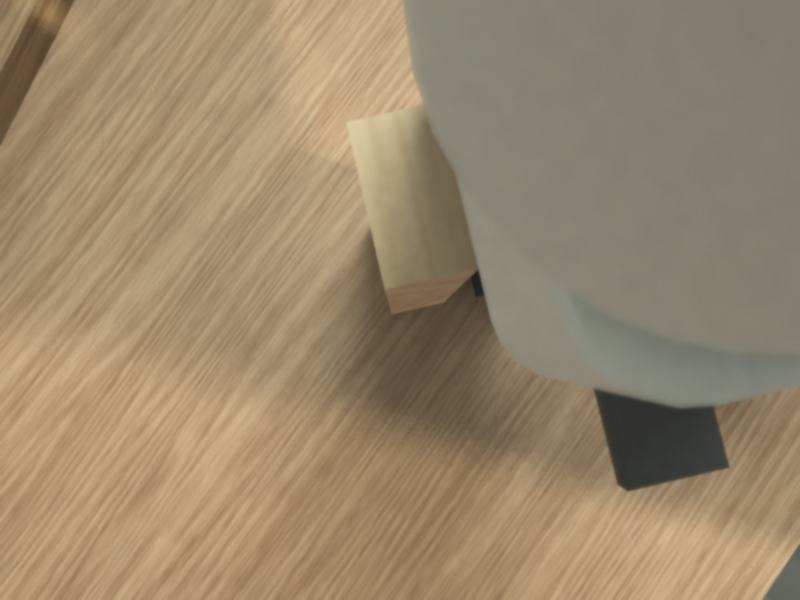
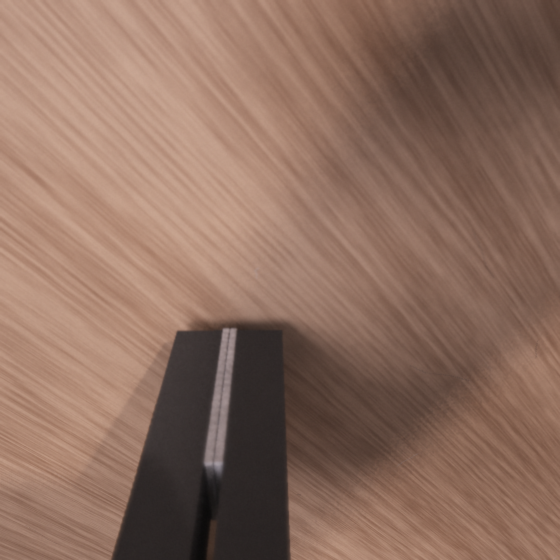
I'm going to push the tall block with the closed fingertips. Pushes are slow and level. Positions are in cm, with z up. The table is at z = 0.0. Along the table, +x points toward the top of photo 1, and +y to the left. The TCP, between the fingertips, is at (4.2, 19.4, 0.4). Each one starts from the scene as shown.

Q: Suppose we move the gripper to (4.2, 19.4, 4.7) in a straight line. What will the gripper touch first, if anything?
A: Nothing

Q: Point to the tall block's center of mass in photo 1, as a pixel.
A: (408, 238)

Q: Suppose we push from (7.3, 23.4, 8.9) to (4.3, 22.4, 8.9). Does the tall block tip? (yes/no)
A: yes

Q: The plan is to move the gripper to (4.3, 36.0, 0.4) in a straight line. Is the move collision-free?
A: No
